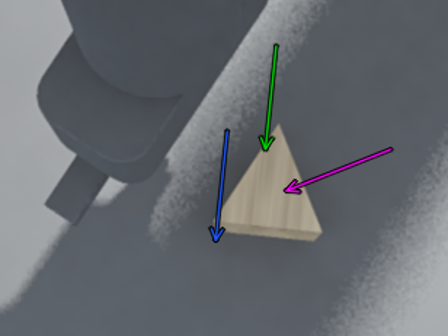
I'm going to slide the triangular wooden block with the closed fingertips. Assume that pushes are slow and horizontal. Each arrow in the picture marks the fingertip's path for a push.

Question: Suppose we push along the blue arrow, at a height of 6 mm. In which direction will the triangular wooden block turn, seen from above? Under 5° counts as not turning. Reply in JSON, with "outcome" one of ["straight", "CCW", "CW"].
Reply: {"outcome": "CCW"}
